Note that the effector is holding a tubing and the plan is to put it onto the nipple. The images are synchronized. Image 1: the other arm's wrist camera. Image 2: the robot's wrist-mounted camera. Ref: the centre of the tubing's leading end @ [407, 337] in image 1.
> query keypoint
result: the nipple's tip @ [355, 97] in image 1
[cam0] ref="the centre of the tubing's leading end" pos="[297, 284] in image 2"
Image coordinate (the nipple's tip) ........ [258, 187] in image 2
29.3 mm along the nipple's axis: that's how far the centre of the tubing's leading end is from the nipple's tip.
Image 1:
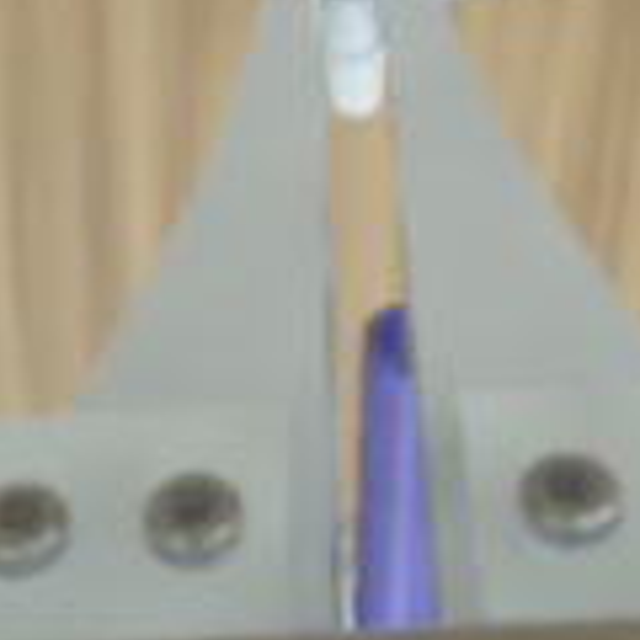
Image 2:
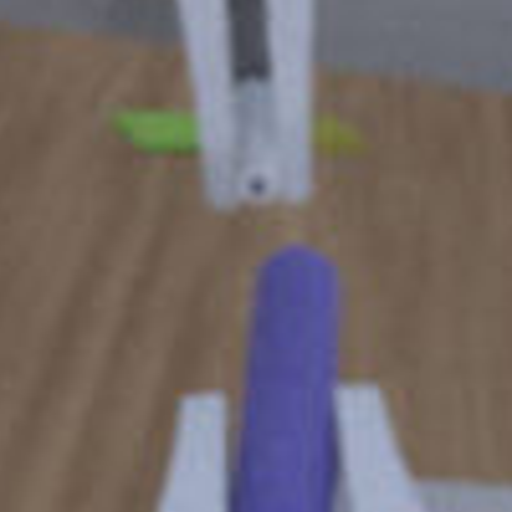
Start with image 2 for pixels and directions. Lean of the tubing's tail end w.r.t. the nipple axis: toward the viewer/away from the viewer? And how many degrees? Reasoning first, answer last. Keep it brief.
If it were straight, the tubing would be seen about 26° from end-on
It's seen about 25° from end-on
Its tail end leans 26 - 25 = 1° toward the viewer, so its leading end points away from the viewer
Answer: Toward, 1 degree
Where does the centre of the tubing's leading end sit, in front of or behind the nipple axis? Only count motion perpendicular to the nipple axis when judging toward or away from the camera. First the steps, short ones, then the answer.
Image 2: leading end at [297, 284], nipple at [258, 187]
Image 1: leading end at [407, 337], nipple at [355, 97]
Let g be the gap along the axis, d the offset away from image 2's camera, and s the offset to the right in image 2
s ≈ 3.4 mm
In image 2 it looks 9.8 mm out along the axis: 0.4 g + 0.92 d - 0.02 s = 9.8
In image 1 it looks 21.6 mm out along the axis: 0.68 g - 0.73 d = 21.6
Solving: g = 29.5 mm, d = -2.1 mm
Answer: In front
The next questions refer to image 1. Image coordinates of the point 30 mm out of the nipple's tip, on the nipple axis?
[369, 325]
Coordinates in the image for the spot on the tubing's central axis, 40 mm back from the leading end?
[394, 598]
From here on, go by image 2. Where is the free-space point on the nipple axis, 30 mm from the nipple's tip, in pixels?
[264, 307]
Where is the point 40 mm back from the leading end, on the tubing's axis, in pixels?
[284, 494]
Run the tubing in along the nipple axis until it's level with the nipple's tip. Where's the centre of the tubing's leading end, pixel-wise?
[287, 168]
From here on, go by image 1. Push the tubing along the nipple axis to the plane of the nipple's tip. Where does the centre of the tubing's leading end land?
[397, 113]
